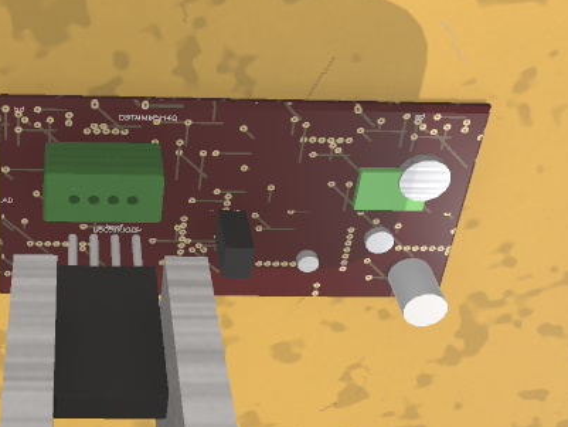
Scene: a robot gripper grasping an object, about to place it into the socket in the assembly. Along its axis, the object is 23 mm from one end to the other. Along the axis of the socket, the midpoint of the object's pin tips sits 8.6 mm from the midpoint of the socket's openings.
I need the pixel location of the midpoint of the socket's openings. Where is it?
(103, 200)

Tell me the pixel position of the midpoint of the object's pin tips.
(104, 237)

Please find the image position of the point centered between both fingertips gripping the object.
(106, 314)

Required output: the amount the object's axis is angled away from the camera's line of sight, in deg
44.2°

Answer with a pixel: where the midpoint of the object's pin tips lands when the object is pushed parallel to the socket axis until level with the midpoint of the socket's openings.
(102, 188)

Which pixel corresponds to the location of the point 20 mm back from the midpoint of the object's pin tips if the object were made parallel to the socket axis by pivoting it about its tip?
(109, 383)

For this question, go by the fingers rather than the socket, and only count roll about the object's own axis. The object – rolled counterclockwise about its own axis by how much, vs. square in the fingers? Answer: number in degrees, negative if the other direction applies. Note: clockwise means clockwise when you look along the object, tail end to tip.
0.0

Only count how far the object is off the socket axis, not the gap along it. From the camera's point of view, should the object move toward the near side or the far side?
Toward the far side.
